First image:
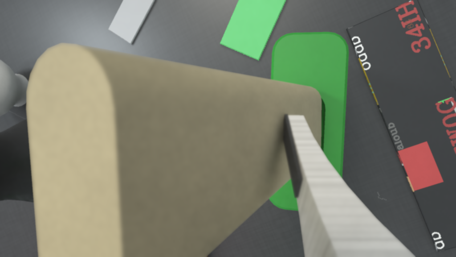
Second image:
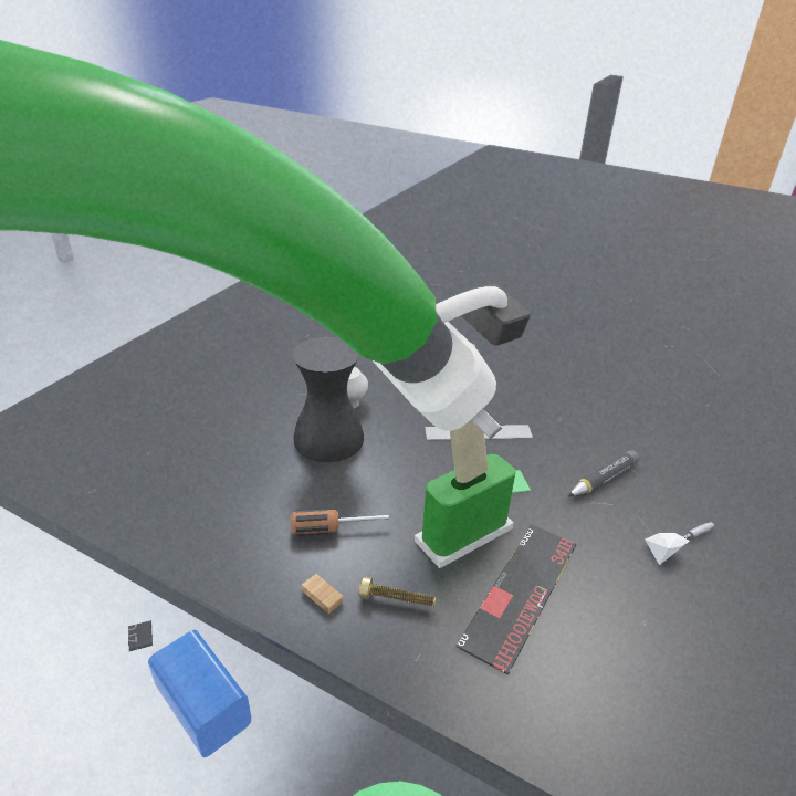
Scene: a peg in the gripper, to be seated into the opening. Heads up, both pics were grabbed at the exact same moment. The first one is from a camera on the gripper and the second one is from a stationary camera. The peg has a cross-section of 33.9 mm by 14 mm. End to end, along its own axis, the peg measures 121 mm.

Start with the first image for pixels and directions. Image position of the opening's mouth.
[305, 130]

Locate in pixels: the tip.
[305, 122]

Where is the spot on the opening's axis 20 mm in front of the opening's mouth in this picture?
[307, 132]

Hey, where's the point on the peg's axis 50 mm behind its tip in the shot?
[272, 133]

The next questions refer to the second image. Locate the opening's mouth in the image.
[468, 479]

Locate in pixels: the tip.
[472, 473]

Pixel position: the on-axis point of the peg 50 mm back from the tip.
[466, 425]

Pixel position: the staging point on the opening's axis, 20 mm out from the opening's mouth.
[471, 462]

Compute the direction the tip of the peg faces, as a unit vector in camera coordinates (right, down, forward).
[0.15, 0.89, 0.43]

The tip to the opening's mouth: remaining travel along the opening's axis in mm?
4.5 mm

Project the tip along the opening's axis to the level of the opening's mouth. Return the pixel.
[471, 477]

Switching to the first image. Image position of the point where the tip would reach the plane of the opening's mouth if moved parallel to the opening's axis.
[305, 122]

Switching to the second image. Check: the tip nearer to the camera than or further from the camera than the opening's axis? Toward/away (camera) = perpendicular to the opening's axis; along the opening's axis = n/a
further

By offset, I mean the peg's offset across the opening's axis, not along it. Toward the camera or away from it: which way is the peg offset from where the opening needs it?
Away

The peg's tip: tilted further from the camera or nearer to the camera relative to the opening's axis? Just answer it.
nearer

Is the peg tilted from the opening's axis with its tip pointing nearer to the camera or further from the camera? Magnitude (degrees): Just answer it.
nearer, 8°

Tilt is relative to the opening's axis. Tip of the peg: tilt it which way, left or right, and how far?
12° to the left

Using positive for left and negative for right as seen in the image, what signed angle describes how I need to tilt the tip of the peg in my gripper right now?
12°

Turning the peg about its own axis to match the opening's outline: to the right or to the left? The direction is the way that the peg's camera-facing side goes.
left

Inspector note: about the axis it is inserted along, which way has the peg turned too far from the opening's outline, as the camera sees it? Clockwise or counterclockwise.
counterclockwise

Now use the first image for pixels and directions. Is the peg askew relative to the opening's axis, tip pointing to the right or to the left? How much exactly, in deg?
right, 14°

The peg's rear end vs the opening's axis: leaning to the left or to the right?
left

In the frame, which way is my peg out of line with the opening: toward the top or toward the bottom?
top
